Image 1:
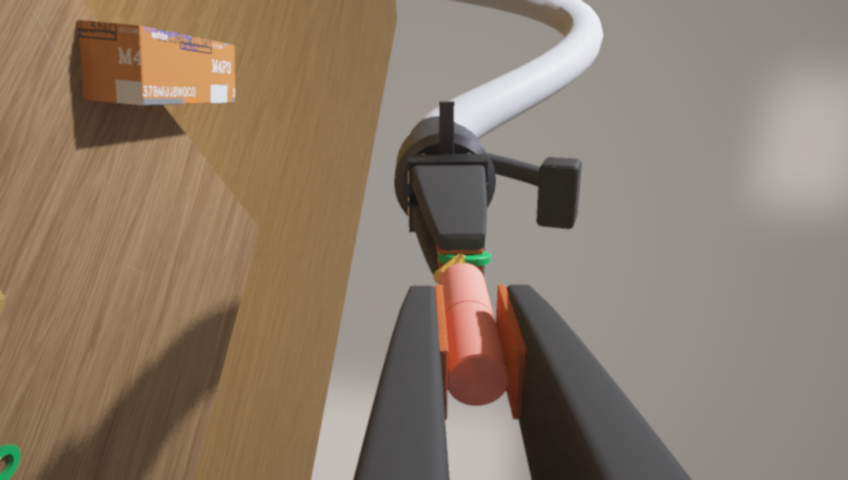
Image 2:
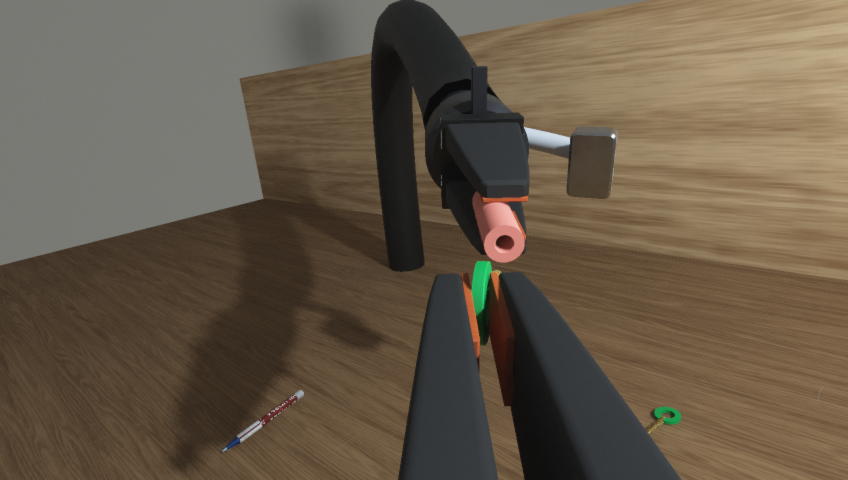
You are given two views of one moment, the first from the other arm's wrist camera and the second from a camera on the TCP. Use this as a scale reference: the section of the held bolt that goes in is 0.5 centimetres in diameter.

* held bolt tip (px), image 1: [440, 277]
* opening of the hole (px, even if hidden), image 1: [461, 284]
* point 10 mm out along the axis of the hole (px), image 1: [459, 270]
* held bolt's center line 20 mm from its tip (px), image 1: [453, 265]
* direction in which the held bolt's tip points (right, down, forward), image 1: [-0.28, 0.14, -0.95]
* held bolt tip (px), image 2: [496, 277]
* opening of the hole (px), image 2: [504, 244]
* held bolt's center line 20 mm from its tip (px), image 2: [489, 288]
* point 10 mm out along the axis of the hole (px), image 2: [508, 256]
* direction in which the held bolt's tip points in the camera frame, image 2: [0.23, -0.09, 0.97]
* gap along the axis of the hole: 13 mm
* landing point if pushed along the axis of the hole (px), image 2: [491, 260]
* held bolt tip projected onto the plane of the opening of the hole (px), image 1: [441, 296]

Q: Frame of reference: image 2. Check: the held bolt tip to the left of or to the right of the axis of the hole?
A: left

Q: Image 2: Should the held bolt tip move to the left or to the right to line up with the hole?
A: right

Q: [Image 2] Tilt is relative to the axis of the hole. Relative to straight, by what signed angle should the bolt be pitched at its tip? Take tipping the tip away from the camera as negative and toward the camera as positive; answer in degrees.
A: +20°

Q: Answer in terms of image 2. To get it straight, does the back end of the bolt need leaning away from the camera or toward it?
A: Away from the camera

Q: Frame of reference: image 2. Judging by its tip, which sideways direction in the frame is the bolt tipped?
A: Right

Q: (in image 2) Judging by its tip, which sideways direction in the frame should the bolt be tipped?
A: Left

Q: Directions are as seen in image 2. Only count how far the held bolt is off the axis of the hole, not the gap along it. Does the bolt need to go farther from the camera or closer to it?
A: Closer to the camera, by 4 mm.

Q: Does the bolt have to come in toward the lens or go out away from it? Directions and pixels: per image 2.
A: in

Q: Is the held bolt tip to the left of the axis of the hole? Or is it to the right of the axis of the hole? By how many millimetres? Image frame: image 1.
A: left, 6 mm

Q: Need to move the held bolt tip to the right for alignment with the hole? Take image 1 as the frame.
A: yes
